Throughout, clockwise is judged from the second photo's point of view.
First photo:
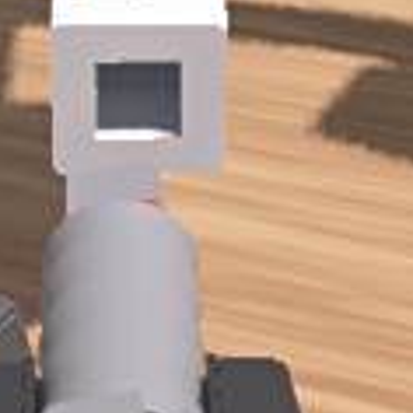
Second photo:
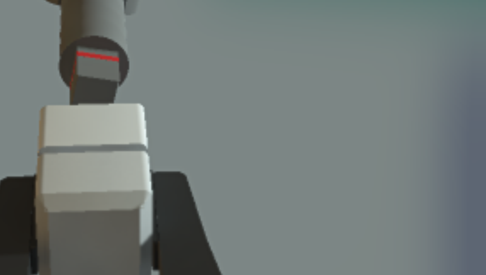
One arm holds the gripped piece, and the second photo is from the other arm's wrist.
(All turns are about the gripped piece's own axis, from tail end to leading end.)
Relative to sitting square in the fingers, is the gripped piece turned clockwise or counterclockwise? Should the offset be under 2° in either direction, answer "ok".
clockwise
